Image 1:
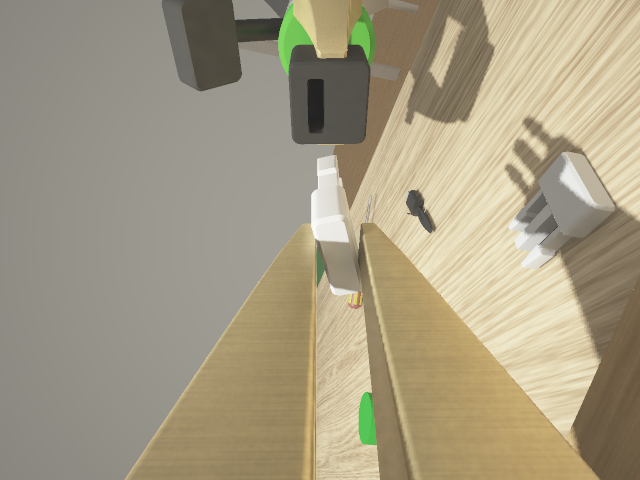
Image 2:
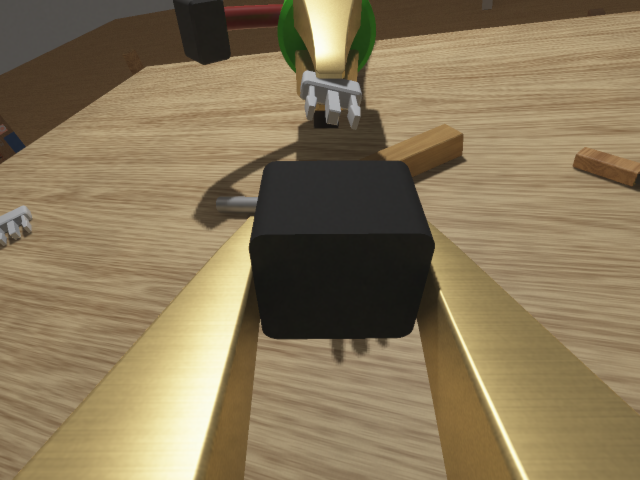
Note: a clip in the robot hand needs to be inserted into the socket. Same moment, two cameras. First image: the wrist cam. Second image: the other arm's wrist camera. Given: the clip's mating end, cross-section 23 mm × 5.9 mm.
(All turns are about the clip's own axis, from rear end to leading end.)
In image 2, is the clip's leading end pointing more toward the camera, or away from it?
Toward
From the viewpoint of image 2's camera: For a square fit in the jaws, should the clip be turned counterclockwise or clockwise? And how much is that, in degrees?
Counterclockwise, 13°
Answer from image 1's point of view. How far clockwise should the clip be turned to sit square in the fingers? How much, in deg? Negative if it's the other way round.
13
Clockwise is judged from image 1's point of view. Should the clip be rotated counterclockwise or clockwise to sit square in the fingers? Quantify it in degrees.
Clockwise, 13°
